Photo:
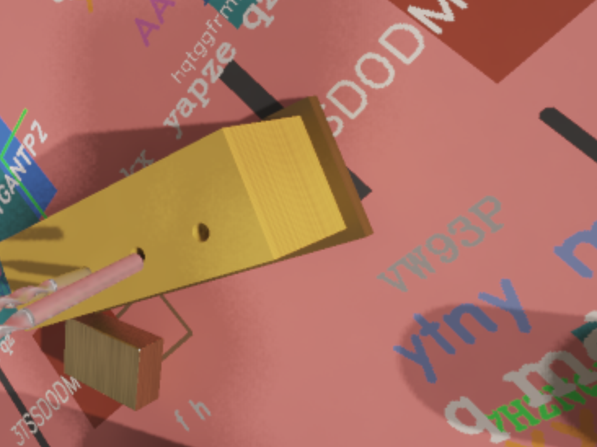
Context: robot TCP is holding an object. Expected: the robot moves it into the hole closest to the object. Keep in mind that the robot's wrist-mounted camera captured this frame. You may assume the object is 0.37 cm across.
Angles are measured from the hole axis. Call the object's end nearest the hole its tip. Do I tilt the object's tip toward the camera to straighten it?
No.

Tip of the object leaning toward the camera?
Yes

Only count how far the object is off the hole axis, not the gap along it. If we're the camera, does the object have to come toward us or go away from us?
toward us

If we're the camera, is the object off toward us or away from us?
away from us

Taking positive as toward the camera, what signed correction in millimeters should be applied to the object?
+2.6 mm

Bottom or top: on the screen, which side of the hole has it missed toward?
bottom

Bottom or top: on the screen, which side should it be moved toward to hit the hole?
top

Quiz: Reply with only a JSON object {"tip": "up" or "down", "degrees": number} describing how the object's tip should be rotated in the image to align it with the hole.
{"tip": "down", "degrees": 6}
